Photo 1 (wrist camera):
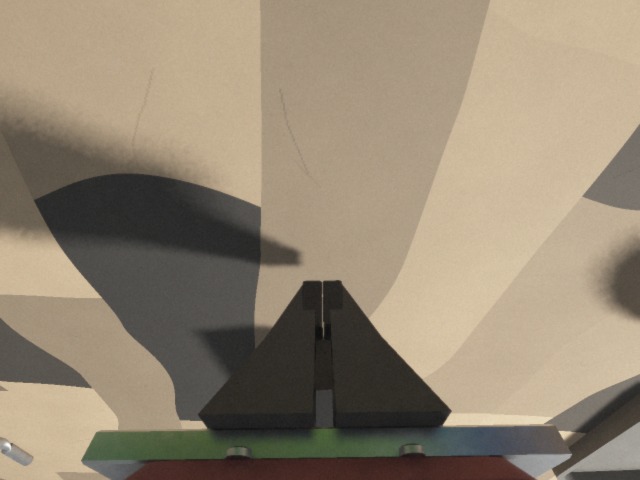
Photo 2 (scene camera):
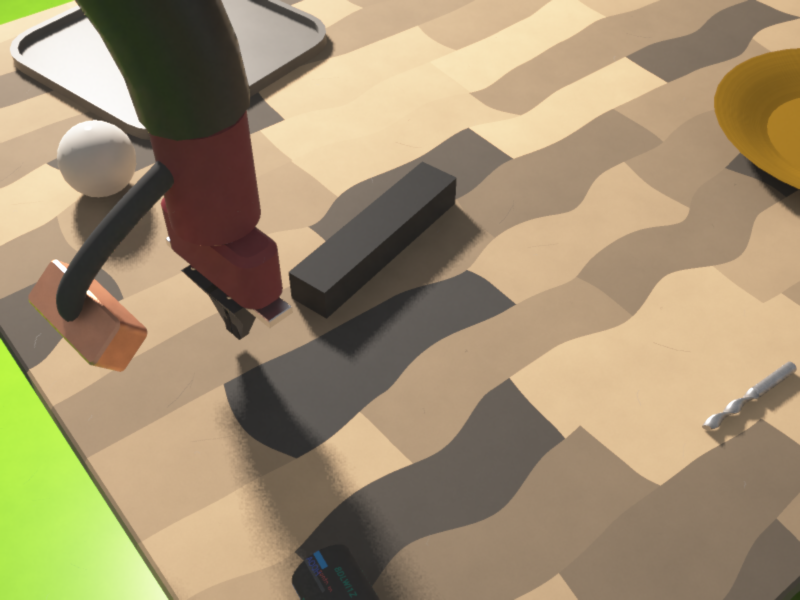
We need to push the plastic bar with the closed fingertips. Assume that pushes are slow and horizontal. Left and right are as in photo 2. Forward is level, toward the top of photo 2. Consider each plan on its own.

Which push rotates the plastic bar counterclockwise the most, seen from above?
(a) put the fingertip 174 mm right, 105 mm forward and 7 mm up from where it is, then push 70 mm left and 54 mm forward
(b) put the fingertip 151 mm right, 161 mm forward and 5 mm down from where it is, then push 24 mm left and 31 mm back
(a)

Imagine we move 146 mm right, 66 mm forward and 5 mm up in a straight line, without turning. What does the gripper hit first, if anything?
The plastic bar

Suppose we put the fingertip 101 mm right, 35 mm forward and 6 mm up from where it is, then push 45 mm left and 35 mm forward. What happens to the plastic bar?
It slides, and turns clockwise by about 30° (seen from above).

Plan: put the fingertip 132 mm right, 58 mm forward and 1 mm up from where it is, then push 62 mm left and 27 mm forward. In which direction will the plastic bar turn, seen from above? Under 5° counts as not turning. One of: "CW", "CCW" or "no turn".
CW

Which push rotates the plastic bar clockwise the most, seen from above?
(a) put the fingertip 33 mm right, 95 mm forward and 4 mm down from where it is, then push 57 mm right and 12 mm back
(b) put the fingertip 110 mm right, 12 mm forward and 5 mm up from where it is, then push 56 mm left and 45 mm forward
(b)

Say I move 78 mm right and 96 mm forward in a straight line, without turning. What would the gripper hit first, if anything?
The plastic bar

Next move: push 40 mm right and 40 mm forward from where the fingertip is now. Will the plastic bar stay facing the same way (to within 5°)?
Yes

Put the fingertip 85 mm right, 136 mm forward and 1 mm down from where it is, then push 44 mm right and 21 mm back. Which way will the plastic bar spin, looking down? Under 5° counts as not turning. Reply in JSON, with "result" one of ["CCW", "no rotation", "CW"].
{"result": "CW"}

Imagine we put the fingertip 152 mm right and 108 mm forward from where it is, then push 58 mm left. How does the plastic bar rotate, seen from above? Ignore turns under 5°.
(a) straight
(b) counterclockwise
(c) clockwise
b

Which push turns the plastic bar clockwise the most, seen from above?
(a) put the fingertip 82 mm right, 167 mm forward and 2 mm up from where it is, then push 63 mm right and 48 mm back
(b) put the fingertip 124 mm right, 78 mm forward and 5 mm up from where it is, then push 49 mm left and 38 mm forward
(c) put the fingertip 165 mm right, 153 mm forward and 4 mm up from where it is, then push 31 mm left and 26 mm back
(a)
